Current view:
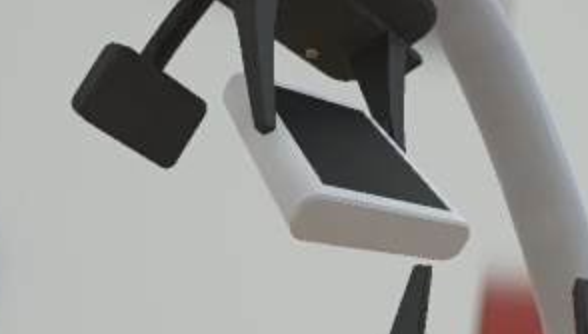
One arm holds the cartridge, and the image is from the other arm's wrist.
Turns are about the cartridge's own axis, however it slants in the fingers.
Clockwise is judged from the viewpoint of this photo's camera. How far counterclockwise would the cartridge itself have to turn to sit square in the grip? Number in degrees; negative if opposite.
-15
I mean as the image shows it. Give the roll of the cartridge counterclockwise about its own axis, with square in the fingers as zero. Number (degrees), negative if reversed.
15
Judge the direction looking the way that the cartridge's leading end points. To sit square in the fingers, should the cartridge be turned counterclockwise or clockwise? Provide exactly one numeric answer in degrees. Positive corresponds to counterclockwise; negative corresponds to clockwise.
15
